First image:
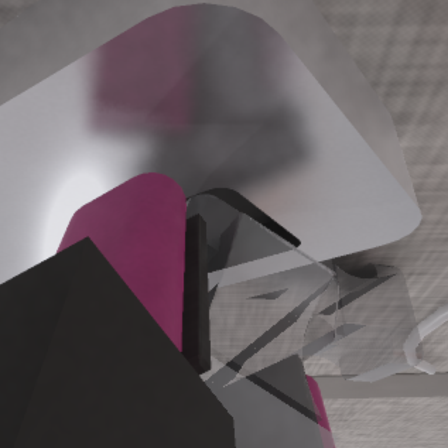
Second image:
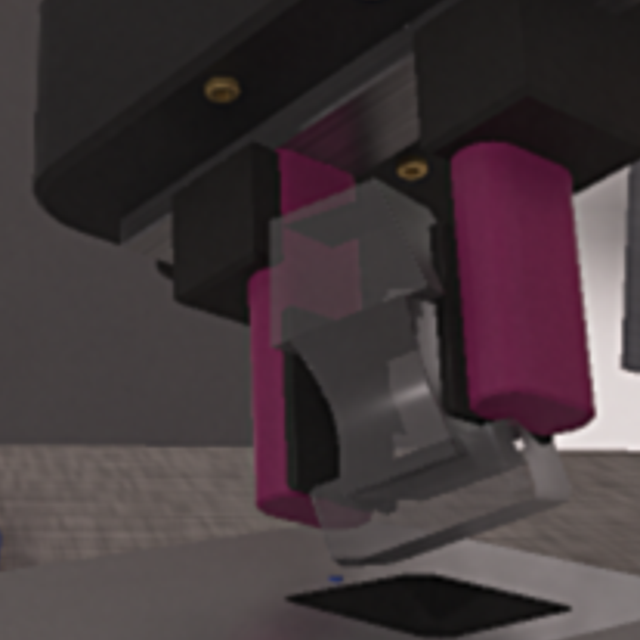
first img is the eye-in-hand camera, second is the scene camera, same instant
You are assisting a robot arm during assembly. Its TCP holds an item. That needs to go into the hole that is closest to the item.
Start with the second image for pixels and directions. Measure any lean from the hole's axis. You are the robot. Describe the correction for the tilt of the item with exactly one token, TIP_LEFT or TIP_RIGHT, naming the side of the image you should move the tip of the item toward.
TIP_LEFT

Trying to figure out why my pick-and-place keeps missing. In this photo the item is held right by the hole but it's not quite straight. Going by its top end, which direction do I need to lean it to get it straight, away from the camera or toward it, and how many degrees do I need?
Toward the camera, 16°

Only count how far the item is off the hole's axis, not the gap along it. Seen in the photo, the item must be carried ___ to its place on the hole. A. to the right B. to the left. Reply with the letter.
B

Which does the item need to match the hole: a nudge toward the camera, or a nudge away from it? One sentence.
It needs a nudge toward the camera.

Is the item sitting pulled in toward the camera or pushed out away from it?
Pushed out away from the camera, 4.4 mm.
